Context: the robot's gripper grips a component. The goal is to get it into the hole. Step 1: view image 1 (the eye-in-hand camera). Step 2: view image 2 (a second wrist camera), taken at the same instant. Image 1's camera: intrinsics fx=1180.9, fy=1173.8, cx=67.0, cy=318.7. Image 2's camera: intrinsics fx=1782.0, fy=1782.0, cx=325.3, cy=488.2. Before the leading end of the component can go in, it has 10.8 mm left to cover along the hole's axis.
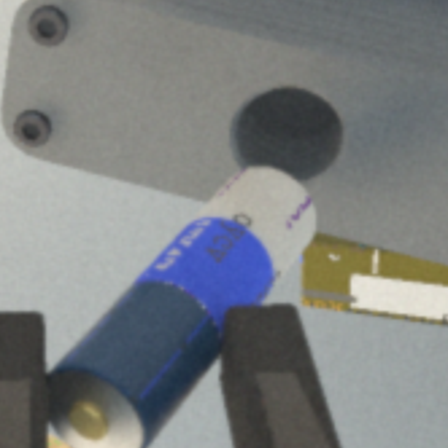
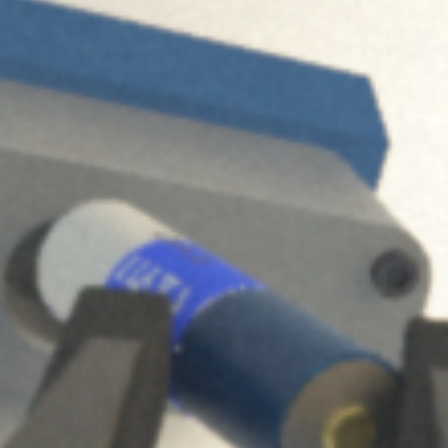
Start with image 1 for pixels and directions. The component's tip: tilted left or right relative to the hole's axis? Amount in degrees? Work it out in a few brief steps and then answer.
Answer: Tip at (269,211)
50 mm back along its center line: (91,418)
If it were straight, that would be at (223,446)
The difference has a component of 136.7 px left
At about 9.05 px/mm, that's 136.7 / 9.05 = 15.1 mm
Its back end leans asin(15.1 / 50) = 18° that way, so its tip points right
Answer: 18 degrees right
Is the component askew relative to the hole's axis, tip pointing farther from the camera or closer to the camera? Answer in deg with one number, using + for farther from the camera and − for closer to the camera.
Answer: -2
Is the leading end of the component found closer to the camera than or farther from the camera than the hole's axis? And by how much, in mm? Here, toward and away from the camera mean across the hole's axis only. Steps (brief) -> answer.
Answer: Image 1: tip at (269,211), hole at (288,138)
Image 2: tip at (97,264), hole at (73,284)
Let g be the gap along the axis, d the offset away from image 1's camera, and s the offset to the right in image 1
s ≈ -0.7 mm
In image 1 it looks 10.4 mm out along the axis: 0.47 g + 0.88 d = 10.4
In image 2 it looks -1.2 mm out along the axis: 0.34 g - 0.85 d - 0.4 s = -1.2
Solving: g = 10.8 mm, d = 6.1 mm
Answer: 6.1 mm farther
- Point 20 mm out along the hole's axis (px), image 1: (275,208)
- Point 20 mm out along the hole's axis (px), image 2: (96,346)
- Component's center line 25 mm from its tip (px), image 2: (207,338)
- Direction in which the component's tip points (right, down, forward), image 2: [-0.53, -0.39, 0.76]
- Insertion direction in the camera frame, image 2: [-0.24, -0.43, 0.87]
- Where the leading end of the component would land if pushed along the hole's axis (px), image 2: (85,234)
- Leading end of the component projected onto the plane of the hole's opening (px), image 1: (276,174)
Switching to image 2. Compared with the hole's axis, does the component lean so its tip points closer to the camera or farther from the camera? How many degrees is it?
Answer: 6 degrees closer
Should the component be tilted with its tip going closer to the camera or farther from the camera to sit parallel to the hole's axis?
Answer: Farther
